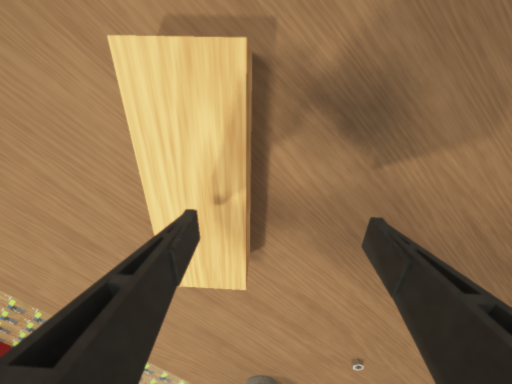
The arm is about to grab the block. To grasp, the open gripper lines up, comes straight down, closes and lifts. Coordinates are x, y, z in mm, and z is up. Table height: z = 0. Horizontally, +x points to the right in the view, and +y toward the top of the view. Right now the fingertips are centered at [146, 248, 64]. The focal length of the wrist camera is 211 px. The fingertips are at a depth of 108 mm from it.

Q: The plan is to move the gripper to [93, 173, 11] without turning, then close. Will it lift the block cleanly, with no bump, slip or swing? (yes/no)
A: yes

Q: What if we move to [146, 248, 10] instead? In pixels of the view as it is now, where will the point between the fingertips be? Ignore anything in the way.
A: [276, 185]

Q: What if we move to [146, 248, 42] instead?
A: [278, 206]

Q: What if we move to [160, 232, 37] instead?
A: [299, 223]

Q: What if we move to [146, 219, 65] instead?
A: [278, 270]

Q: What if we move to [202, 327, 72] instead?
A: [483, 33]

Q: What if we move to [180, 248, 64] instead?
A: [348, 230]

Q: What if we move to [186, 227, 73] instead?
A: [359, 274]
